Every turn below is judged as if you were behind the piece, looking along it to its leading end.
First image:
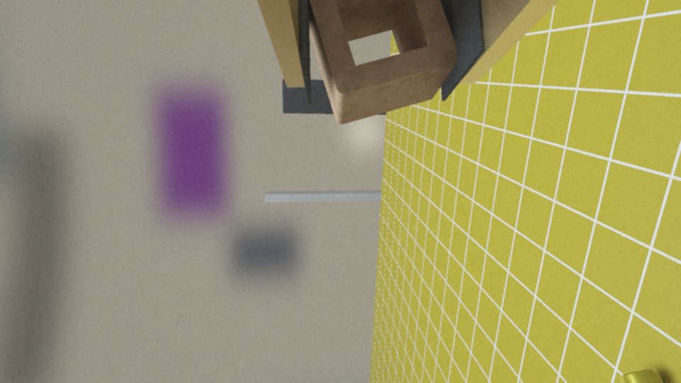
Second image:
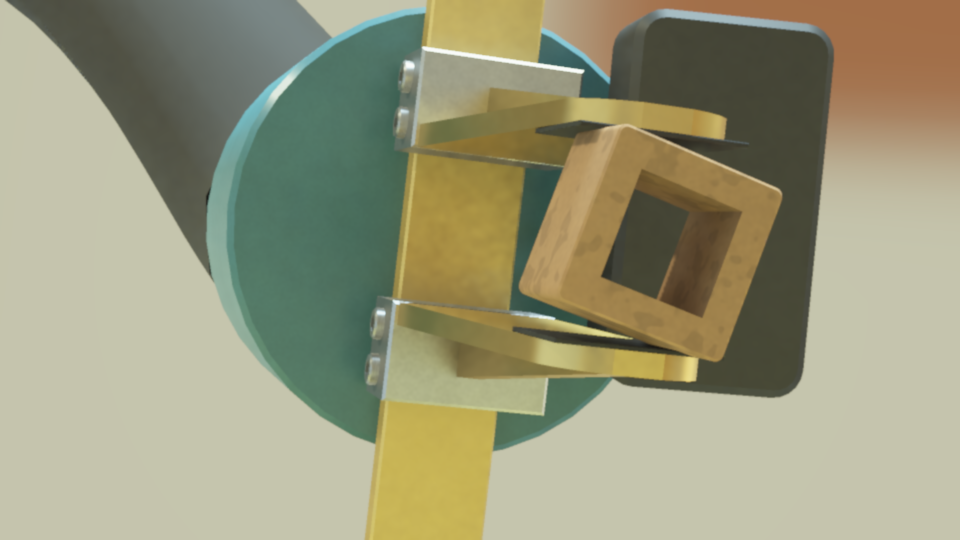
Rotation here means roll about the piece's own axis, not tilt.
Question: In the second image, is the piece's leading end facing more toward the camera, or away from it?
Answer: toward
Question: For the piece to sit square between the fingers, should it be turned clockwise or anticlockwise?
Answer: clockwise
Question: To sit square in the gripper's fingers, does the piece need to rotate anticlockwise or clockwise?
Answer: clockwise
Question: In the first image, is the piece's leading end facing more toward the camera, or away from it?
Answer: away
